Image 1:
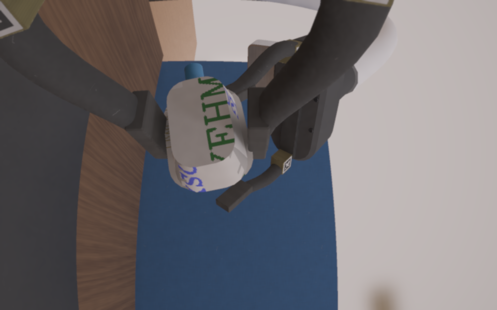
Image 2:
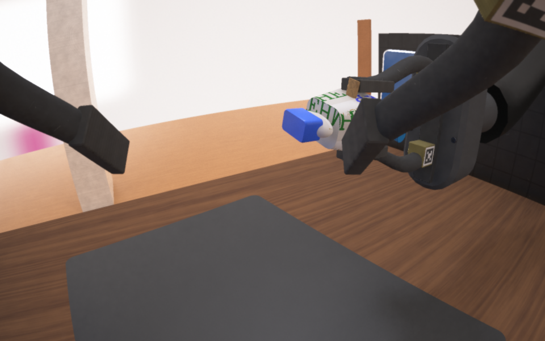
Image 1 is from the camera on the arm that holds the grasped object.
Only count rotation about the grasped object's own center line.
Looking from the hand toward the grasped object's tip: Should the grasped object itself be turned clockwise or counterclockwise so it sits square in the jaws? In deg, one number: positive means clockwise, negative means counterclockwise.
12
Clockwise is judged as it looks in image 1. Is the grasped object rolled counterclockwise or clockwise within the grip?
Counterclockwise
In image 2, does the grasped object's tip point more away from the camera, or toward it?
Toward
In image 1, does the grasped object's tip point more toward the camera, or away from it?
Away
